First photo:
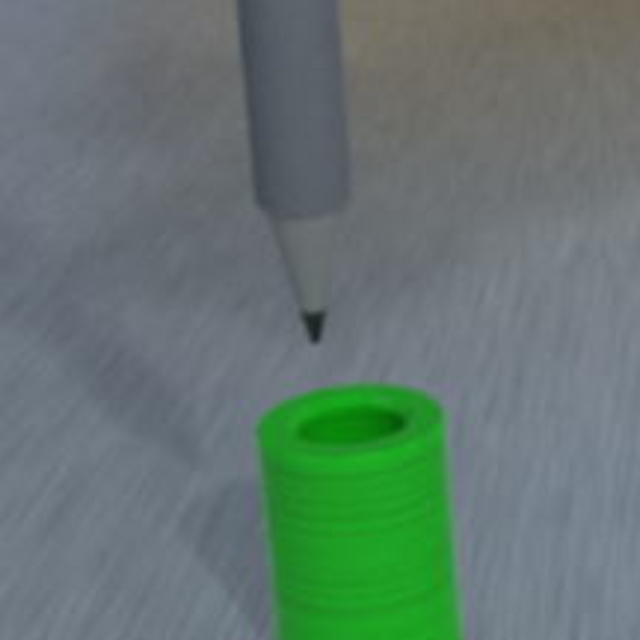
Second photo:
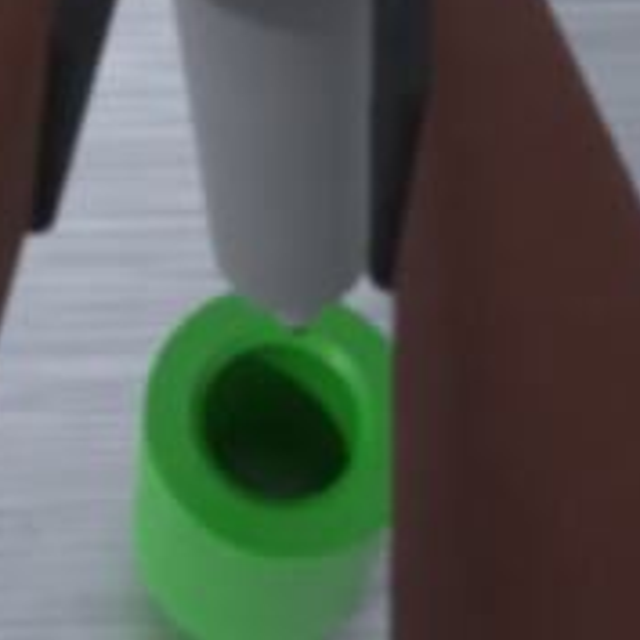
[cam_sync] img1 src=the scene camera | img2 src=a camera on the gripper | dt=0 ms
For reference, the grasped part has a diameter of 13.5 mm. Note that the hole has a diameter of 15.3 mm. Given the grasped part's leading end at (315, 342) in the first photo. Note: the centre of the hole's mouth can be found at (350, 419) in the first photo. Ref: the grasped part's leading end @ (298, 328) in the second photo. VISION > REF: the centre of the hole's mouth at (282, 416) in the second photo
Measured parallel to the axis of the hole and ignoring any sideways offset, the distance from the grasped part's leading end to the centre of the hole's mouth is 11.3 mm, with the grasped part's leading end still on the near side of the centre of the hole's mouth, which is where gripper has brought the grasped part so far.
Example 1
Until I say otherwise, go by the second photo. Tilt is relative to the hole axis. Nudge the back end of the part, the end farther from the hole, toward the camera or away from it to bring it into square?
Away from it

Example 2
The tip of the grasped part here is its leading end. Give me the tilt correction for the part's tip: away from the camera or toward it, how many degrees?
Toward the camera, 4°

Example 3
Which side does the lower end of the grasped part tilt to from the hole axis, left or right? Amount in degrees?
right, 6°

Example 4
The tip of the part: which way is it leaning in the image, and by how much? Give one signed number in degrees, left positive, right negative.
-6°

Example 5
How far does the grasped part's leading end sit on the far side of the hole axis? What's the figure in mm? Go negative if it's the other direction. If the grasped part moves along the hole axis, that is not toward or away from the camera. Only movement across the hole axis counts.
4.2

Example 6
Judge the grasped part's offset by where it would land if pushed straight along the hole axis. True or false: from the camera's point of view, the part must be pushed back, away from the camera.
False
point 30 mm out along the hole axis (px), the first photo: (332, 215)
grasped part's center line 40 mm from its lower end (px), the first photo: (293, 75)
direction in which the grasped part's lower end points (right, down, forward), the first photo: [0.04, 0.93, 0.36]
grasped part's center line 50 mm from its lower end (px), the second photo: (280, 86)
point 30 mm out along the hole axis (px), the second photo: (314, 290)
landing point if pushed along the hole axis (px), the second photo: (287, 373)
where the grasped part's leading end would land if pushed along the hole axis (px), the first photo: (322, 417)
